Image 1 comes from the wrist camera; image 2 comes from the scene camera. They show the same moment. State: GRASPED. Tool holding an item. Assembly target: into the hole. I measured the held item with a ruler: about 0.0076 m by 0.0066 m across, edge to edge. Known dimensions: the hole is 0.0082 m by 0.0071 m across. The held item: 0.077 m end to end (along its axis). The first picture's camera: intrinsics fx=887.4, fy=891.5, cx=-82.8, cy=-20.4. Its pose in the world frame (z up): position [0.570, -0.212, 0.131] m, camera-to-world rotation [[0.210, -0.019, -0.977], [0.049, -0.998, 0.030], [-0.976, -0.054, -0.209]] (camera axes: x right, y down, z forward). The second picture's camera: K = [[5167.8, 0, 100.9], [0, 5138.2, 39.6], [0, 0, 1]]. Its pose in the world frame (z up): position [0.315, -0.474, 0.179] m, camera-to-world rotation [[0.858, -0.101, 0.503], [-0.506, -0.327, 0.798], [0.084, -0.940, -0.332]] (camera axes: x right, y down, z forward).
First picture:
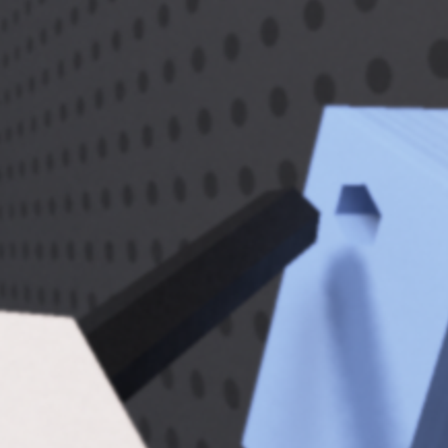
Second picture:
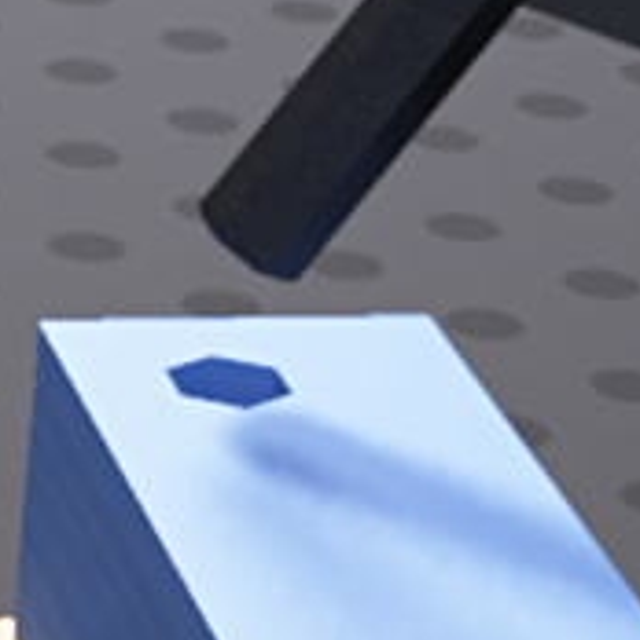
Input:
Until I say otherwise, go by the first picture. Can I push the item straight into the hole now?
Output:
No. Swing the item's tail end 19° up in the image and 27° farther from the camera, pivoting on its tip. Turn it 3° clockwise, as seen from its tail end. Then push it straight in.
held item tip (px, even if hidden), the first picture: [292, 215]
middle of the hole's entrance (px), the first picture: [357, 215]
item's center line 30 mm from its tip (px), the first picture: [152, 321]
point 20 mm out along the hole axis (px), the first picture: [204, 215]
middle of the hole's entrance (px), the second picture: [228, 381]
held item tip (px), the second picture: [242, 248]
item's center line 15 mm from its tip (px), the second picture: [396, 57]
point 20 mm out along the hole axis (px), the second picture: [259, 74]
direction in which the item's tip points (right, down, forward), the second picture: [-0.61, 0.77, 0.20]
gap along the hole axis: 8.7 mm
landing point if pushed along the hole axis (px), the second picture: [229, 381]
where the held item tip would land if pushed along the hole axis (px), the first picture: [357, 214]

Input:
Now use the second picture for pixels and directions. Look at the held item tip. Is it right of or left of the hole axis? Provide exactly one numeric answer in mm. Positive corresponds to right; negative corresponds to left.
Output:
0.0
